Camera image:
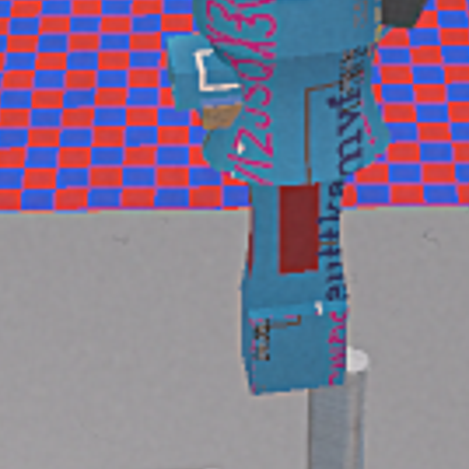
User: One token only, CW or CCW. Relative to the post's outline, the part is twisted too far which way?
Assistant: CCW

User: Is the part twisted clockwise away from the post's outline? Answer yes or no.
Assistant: No

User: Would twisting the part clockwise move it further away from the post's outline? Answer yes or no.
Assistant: No

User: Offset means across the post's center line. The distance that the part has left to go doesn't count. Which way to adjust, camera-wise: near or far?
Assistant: Far.

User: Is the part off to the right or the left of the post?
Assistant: It's off to the left.
